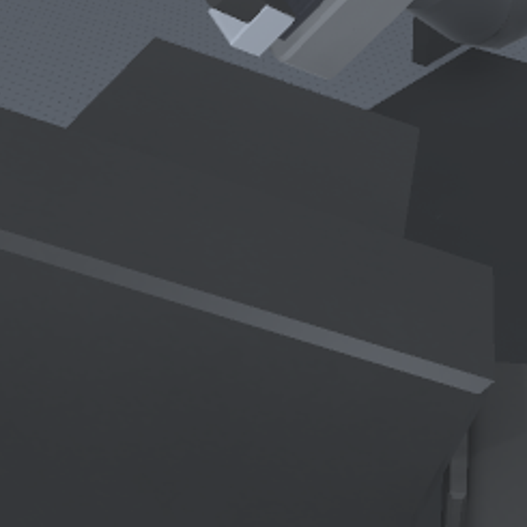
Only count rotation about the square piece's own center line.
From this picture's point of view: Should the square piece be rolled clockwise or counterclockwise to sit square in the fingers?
Counterclockwise
